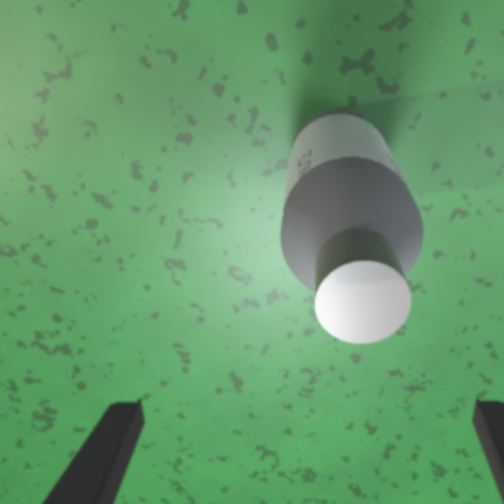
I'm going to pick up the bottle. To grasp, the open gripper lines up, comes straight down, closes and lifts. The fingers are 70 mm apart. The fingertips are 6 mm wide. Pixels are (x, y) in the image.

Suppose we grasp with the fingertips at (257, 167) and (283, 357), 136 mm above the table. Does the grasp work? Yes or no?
No
